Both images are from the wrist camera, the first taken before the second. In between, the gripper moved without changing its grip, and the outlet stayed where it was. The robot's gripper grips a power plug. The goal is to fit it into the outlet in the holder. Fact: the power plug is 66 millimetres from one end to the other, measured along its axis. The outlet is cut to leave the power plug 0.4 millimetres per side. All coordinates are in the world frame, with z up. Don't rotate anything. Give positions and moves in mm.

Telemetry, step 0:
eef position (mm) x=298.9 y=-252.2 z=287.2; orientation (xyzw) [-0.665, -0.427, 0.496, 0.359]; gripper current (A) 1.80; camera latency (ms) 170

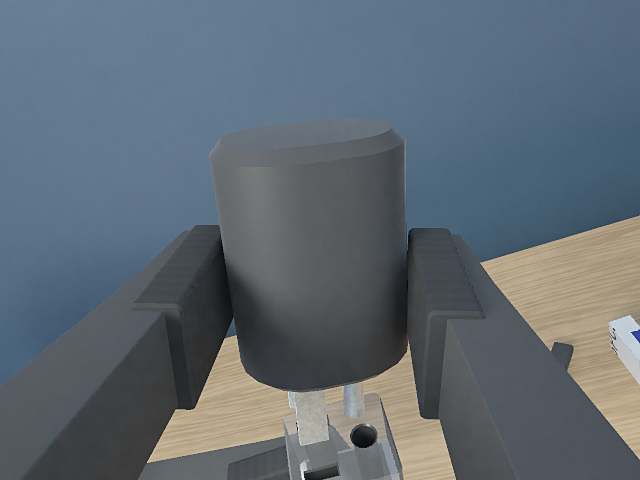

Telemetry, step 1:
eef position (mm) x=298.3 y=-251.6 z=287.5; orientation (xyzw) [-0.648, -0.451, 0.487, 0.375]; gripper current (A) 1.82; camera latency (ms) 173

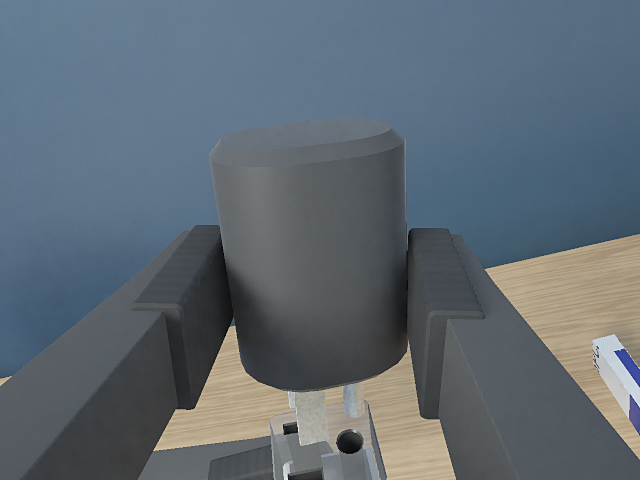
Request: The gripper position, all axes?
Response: x=298.3 y=-251.6 z=287.5
